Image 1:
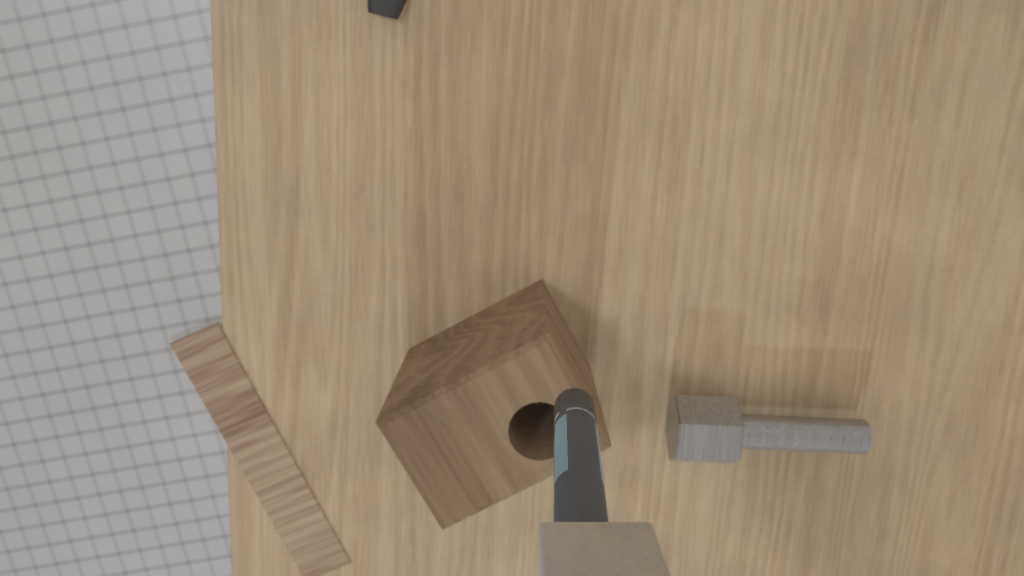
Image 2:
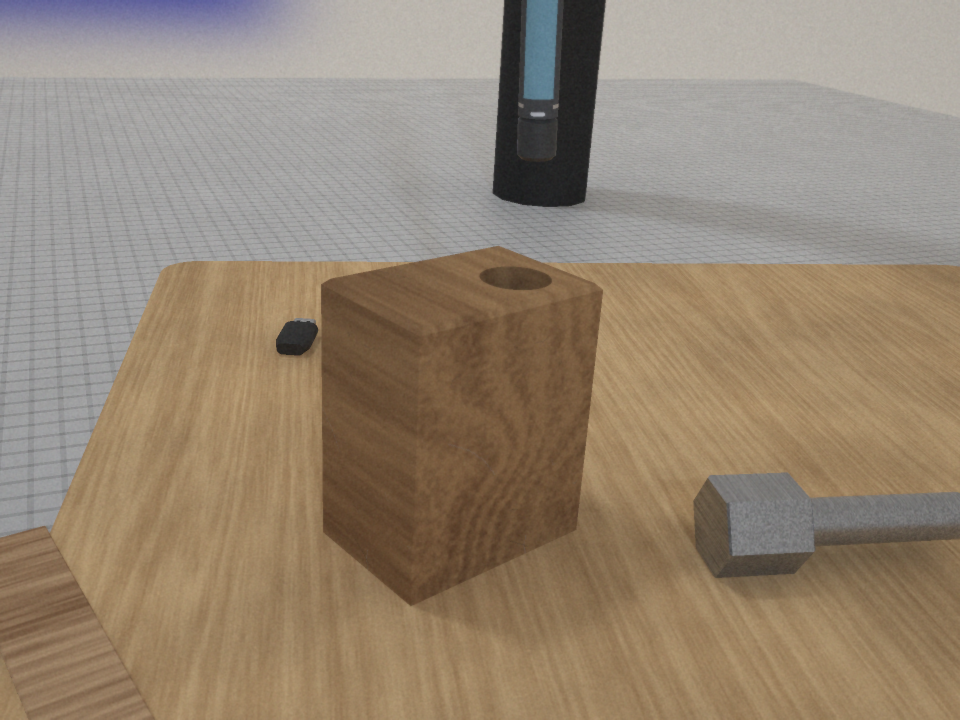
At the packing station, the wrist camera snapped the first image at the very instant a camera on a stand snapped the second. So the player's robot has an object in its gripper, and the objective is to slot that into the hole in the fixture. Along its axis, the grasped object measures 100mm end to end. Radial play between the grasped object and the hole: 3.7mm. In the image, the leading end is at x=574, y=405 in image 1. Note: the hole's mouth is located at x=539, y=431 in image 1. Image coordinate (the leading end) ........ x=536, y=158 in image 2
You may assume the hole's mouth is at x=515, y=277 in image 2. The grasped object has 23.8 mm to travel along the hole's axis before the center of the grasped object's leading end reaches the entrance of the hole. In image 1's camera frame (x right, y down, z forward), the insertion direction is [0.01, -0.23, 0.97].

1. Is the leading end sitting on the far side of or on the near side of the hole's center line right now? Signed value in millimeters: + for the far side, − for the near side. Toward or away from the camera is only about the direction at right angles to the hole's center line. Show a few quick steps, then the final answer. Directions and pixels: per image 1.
Image 1: leading end at x=574, y=405, hole at x=539, y=431
Image 2: leading end at x=536, y=158, hole at x=515, y=277
Let g be the gap along the axis, d the offset away from image 1's camera, and s the offset to the right in image 1
s ≈ 9.3 mm
In image 1 it looks -5.6 mm out along the axis: 0.4 g + 0.91 d - 0.05 s = -5.6
In image 2 it looks 28.4 mm out along the axis: 0.95 g - 0.29 d + 0.12 s = 28.4
Solving: g = 23.8 mm, d = -16.1 mm
=> -16.1
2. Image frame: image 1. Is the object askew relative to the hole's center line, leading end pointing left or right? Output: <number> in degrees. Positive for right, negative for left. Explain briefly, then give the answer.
Leading end at x=574, y=405
30 mm back along its center line: x=577, y=465
If it were straight, that would be at x=584, y=463
The difference has a component of 7.3 px left
At about 5.17 px/mm, that's 7.3 / 5.17 = 1.4 mm
Its rear end leans asin(1.4 / 30) = 3° that way, so its leading end points right
=> 3
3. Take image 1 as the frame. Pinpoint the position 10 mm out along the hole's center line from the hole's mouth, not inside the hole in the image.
x=540, y=447
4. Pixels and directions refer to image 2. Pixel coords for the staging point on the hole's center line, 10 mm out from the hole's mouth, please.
x=518, y=235
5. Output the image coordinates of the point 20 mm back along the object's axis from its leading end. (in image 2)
x=539, y=70
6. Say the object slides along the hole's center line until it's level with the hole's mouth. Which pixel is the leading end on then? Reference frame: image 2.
x=528, y=254
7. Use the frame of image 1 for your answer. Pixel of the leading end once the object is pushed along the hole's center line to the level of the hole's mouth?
x=568, y=370
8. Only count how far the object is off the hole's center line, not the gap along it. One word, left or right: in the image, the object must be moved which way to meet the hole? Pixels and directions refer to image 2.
left
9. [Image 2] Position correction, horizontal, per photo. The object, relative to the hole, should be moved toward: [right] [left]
Left
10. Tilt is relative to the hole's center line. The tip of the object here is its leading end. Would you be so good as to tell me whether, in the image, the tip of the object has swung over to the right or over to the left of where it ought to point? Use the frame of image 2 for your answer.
It has swung 2° over to the right.
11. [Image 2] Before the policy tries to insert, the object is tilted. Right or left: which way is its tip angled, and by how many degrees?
Right, 2 degrees
